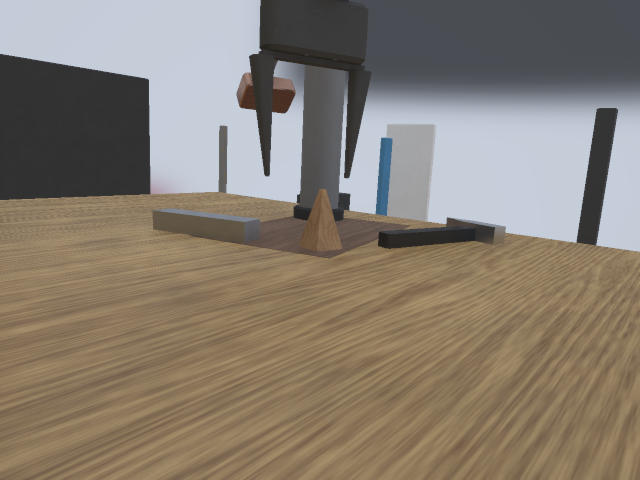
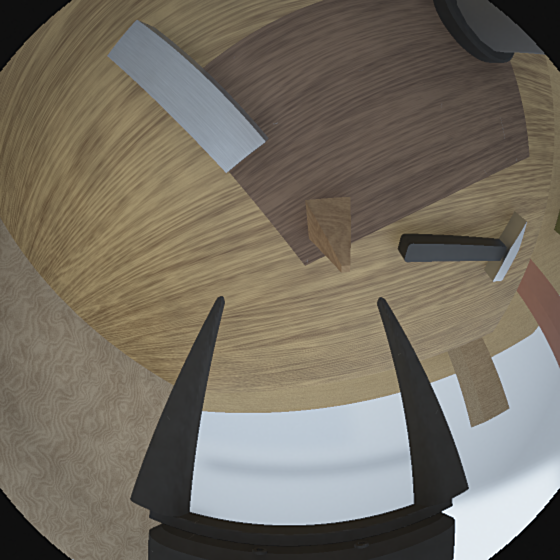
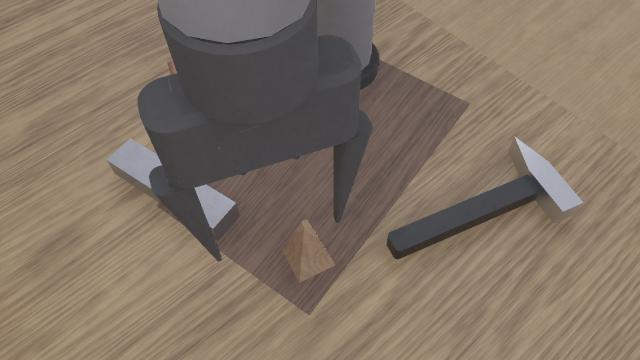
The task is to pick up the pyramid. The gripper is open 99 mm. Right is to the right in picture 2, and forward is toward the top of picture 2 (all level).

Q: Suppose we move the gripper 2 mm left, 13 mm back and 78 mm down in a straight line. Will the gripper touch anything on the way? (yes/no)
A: no
